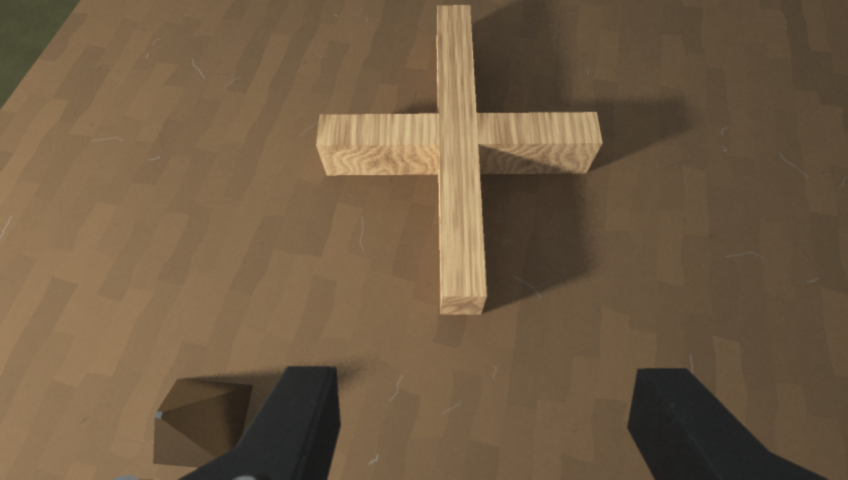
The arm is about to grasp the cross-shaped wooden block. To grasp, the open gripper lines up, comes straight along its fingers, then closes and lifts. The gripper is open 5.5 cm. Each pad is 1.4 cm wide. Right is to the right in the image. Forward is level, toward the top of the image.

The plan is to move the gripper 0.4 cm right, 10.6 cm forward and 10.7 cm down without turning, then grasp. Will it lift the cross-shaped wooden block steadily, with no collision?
Yes
